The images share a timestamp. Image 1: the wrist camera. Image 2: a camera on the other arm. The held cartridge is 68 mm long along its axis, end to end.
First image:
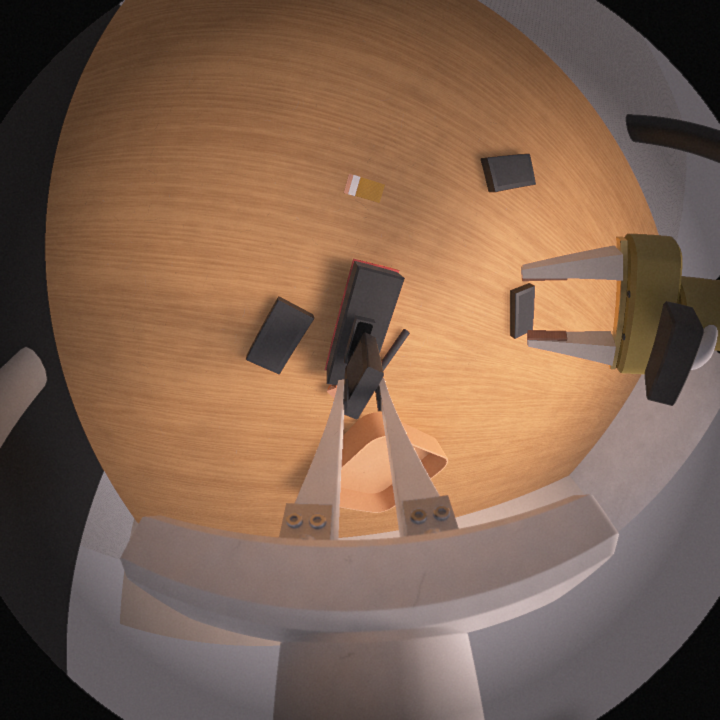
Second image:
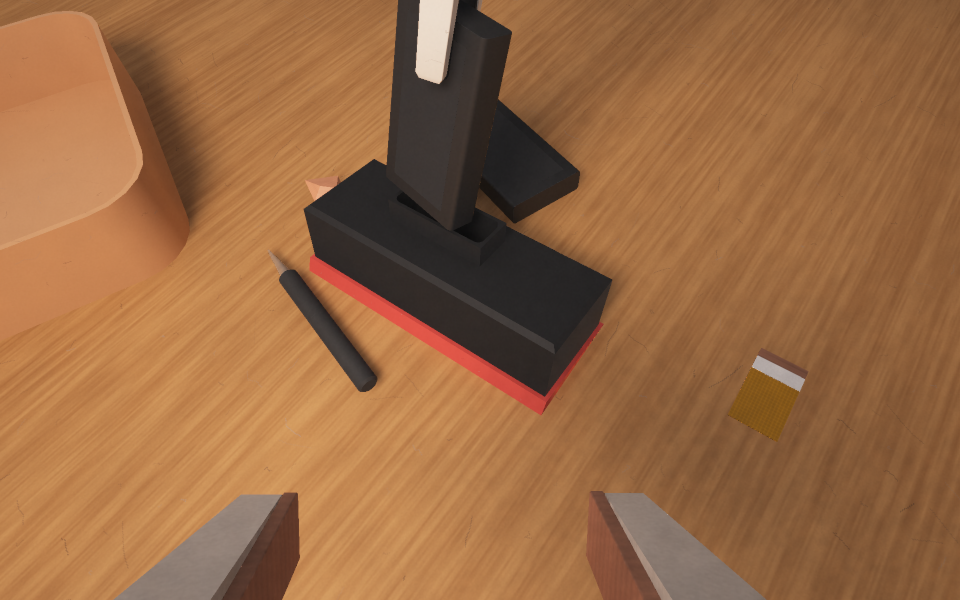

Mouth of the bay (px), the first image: (359, 343)
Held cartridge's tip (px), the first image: (360, 353)
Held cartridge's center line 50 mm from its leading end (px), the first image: (361, 381)
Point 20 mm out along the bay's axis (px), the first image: (362, 354)
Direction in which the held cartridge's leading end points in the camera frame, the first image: [-0.02, -0.40, 0.92]
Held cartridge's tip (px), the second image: (428, 197)
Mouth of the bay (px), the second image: (446, 211)
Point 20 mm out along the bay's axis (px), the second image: (446, 167)
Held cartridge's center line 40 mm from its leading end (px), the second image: (441, 98)
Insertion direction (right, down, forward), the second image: [-0.04, 0.64, 0.77]
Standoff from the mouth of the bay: 4.3 mm
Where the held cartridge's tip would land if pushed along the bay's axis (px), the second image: (428, 206)
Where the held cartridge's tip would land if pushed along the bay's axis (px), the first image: (359, 351)
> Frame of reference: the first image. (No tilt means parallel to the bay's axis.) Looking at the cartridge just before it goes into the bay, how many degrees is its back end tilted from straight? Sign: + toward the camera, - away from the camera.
+7°
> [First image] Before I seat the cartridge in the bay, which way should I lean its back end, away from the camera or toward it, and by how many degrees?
Away from the camera, by 7 degrees.
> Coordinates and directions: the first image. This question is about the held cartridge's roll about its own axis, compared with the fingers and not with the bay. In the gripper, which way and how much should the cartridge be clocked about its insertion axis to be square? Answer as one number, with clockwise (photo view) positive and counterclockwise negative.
-29°
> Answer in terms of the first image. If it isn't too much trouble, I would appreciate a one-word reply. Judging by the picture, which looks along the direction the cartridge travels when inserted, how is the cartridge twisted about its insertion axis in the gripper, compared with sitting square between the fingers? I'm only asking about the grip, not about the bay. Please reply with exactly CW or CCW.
CW
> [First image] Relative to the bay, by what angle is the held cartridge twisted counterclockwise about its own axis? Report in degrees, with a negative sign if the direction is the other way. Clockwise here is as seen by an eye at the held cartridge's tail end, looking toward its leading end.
-12
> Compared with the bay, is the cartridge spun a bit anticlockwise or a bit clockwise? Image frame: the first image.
clockwise
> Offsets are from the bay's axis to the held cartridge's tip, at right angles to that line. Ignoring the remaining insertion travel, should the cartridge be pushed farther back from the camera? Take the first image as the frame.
No.
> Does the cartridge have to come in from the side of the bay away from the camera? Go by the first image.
Yes
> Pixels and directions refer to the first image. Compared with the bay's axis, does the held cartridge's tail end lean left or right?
Left
